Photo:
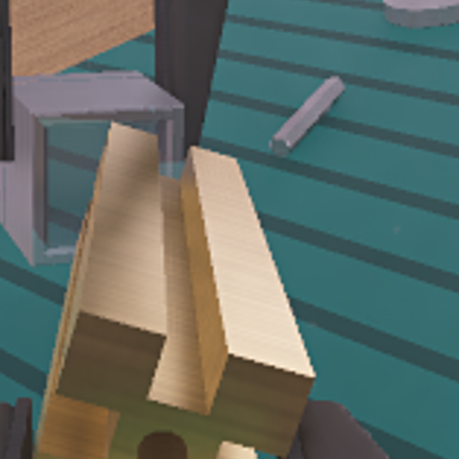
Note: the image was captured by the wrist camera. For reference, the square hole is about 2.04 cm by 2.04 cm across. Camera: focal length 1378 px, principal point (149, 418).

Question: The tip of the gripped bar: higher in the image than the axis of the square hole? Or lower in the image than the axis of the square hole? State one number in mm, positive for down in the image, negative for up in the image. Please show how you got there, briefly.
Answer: Tip at (155, 202), square hole at (108, 187)
Gap along the axis ≈ 17.0 mm
Pushed straight in, it lands at (122, 171)
Its miss has a component of 14.5 px up in the image
Scale that way ≈ 5.81 px/mm
Offset = 14.5 / 5.81 = 2.5 mm
Answer: -2.5
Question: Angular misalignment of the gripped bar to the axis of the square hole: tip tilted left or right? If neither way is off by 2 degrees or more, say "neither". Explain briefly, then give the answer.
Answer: Tip at (155, 202)
50 mm back along its center line: (157, 283)
If it were straight, that would be at (283, 322)
The difference has a component of 119.1 px left
At about 7.61 px/mm, that's 119.1 / 7.61 = 15.7 mm
Its back end leans asin(15.7 / 50) = 18° that way, so its tip points right
Answer: Right
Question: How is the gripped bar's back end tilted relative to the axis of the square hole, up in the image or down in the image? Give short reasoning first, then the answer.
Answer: Tip at (155, 202)
50 mm back along its center line: (157, 283)
If it were straight, that would be at (283, 322)
The difference has a component of 46.6 px up in the image
At about 7.5 px/mm, that's 46.6 / 7.5 = 6.2 mm
Its back end leans asin(6.2 / 50) = 7° that way, so its tip points down in the image
Answer: Up
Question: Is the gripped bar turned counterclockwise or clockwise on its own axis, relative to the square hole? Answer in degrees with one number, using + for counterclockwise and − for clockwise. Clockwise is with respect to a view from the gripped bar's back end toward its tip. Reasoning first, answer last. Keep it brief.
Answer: Across its tip, its midline runs from (93, 184) to (216, 220)
Matched to the square hole, that would run from (91, 201) to (219, 203)
So it's rolled about 16° clockwise
Answer: -16
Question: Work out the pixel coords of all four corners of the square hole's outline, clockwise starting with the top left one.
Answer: (49, 130), (168, 123), (164, 240), (49, 250)
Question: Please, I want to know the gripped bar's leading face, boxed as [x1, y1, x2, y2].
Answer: [76, 121, 236, 280]
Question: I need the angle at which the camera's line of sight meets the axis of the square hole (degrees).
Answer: 24 degrees
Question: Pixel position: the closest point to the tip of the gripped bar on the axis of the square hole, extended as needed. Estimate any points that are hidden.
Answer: (140, 219)
